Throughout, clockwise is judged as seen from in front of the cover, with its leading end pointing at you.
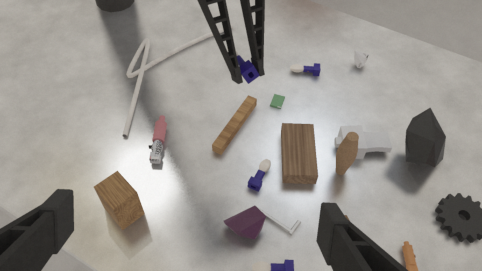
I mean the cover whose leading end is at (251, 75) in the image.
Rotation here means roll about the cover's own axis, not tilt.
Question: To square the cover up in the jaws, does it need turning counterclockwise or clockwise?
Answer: clockwise
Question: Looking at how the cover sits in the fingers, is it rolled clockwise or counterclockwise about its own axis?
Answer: counterclockwise
